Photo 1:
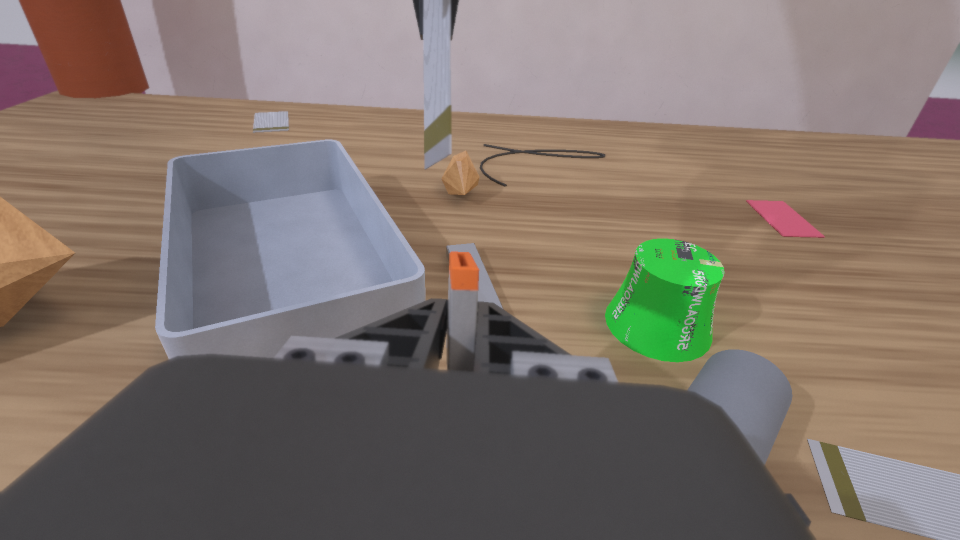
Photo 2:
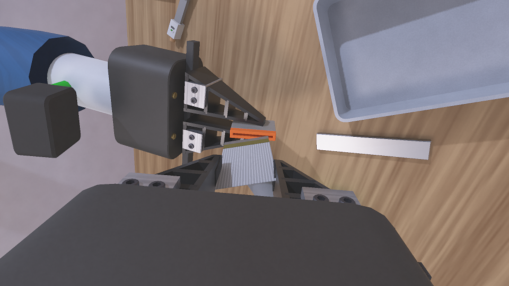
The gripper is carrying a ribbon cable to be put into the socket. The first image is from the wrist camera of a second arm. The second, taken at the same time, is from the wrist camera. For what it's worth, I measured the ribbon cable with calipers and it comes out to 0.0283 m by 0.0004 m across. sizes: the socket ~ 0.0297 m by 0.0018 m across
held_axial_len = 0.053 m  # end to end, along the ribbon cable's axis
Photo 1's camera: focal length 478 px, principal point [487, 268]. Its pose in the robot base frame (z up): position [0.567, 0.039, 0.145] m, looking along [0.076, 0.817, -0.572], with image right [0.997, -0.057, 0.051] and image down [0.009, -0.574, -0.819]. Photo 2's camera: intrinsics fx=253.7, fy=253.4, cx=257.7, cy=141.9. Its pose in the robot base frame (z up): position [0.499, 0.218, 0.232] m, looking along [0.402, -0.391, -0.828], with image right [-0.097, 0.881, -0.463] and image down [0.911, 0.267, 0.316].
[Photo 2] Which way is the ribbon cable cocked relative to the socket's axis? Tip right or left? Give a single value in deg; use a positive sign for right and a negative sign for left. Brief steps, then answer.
Tip at [246, 139]
50 mm back along its center line: [246, 180]
If it were straight, that would be at [240, 184]
The difference has a component of 5.7 px right
At about 2.17 px/mm, that's 5.7 / 2.17 = 2.6 mm
Its tail end leans asin(2.6 / 50) = 3° that way, so its tip points left
Answer: -3
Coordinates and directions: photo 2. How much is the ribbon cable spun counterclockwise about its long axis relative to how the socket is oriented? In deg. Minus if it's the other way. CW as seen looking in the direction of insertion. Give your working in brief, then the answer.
Across its tip, its midline runs from [225, 142] to [266, 136]
Matched to the socket, that would run from [225, 138] to [267, 140]
So it's rolled about 13° counterclockwise
Answer: 13
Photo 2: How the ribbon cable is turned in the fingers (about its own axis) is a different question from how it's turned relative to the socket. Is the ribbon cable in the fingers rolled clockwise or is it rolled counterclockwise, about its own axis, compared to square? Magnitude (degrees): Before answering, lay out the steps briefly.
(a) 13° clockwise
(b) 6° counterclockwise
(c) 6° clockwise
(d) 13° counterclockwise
Across its tip, its midline runs from [225, 142] to [266, 136]
Square in the fingers, that would run from [225, 138] to [267, 140]
So it's rolled about 13° counterclockwise
Answer: d
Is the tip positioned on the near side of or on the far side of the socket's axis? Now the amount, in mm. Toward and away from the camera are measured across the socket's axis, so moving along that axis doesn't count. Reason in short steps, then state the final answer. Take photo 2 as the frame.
Photo 2: tip at [246, 139], socket at [252, 135]
Photo 1: tip at [436, 162], socket at [462, 258]
Let g be the gap along the axis, d the offset away from photo 2's camera, and s the offset to the right in photo 2
s ≈ -4.3 mm
In photo 2 it looks 2.7 mm out along the axis: 0.41 g + 0.91 d + 0.03 s = 2.7
In photo 1 it looks 22.6 mm out along the axis: 0.99 g + 0.12 s = 22.6
Solving: g = 23.3 mm, d = -7.4 mm
Answer: near side, 7.4 mm
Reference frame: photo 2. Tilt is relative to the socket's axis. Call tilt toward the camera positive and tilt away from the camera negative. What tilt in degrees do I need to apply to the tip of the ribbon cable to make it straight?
+3°
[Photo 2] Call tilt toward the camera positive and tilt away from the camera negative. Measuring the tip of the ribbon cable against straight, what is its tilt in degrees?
-3°
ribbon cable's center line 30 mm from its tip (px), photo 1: [435, 31]
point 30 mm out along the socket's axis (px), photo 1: [468, 137]
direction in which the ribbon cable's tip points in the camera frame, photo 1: [0.00, 1.00, 0.09]
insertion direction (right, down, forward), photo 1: [-0.05, 0.99, 0.14]
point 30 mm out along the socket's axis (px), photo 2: [251, 155]
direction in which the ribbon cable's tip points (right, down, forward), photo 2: [-0.04, -0.39, 0.92]
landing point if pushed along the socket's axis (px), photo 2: [248, 125]
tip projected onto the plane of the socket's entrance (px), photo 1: [432, 259]
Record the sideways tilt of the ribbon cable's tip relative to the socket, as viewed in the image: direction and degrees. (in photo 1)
Right, 3°
